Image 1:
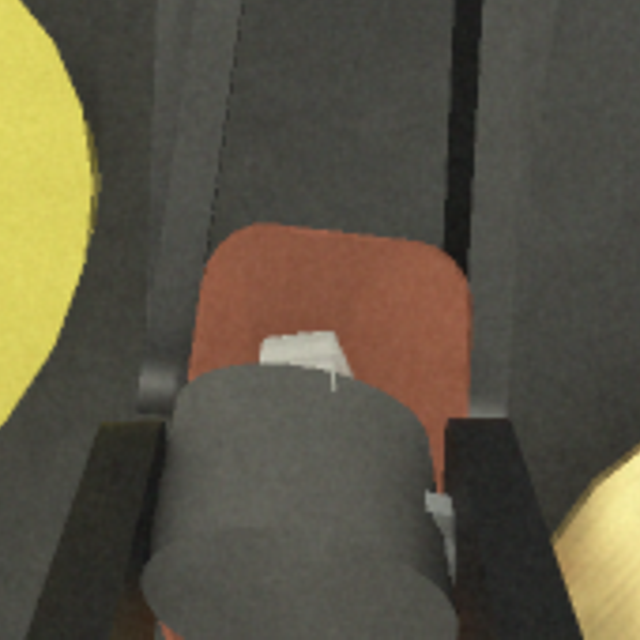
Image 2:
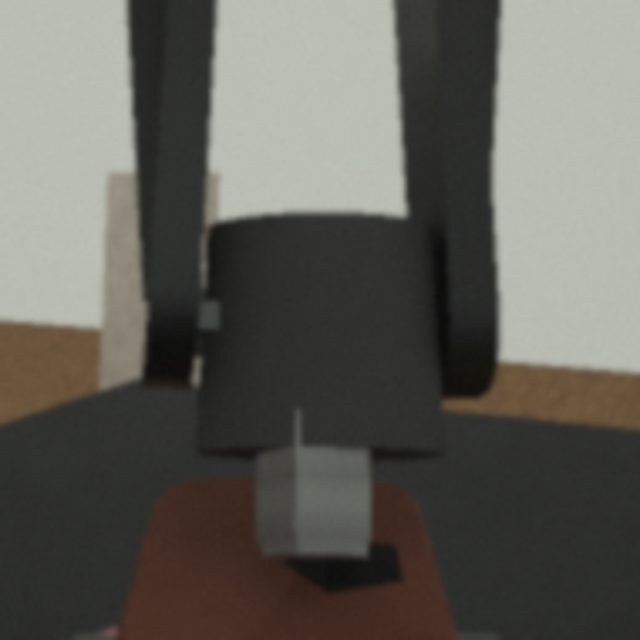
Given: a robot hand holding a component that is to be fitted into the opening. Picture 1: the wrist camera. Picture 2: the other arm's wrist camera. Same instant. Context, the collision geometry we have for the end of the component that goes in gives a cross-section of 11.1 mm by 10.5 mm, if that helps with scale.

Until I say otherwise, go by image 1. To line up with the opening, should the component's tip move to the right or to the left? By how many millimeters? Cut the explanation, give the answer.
3 mm left
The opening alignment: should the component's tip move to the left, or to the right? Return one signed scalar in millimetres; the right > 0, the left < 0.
-3
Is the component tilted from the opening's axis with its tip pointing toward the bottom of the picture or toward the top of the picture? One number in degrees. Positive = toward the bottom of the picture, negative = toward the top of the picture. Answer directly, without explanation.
-27
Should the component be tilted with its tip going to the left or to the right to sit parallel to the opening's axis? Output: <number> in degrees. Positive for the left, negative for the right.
+4
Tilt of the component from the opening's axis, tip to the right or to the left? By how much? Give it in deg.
4 degrees right
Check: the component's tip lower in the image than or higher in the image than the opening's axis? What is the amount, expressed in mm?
4 mm higher
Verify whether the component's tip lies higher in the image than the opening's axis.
yes
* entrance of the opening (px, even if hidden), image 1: [269, 419]
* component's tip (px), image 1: [303, 374]
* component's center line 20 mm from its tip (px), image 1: [301, 511]
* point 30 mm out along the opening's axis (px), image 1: [285, 457]
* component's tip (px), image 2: [319, 556]
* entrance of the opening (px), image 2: [346, 562]
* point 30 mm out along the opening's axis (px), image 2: [345, 237]
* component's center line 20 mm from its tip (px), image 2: [318, 327]
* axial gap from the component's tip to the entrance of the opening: 3 mm
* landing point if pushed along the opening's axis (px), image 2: [319, 585]
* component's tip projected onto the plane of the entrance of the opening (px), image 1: [301, 372]
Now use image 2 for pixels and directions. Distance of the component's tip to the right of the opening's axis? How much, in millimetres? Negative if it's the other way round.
-3
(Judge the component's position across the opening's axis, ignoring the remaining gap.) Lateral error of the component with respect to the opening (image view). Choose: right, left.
Left
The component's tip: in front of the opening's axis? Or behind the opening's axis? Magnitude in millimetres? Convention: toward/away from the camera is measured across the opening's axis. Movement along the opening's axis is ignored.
4 mm in front
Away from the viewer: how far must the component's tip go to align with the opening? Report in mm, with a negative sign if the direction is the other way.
+4
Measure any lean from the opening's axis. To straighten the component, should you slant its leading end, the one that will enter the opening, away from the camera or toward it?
away
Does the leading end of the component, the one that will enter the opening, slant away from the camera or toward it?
toward
